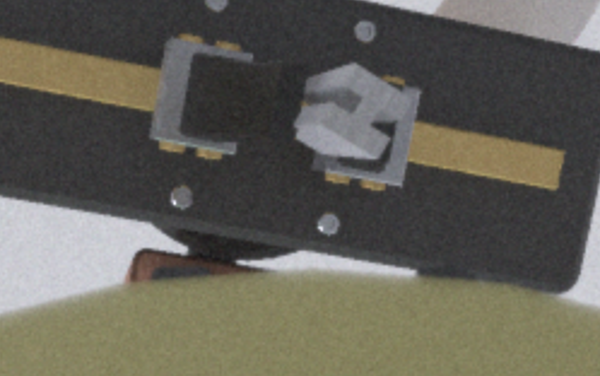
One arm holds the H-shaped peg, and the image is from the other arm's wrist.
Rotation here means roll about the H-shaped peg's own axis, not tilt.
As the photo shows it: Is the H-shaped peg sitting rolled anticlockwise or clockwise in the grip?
clockwise
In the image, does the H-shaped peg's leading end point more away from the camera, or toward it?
toward
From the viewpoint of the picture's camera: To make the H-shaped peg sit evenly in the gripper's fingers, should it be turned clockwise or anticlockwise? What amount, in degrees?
20° anticlockwise
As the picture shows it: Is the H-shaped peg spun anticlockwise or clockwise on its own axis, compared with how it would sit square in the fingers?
clockwise
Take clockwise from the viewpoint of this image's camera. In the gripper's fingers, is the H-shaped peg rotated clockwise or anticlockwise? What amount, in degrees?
20° clockwise
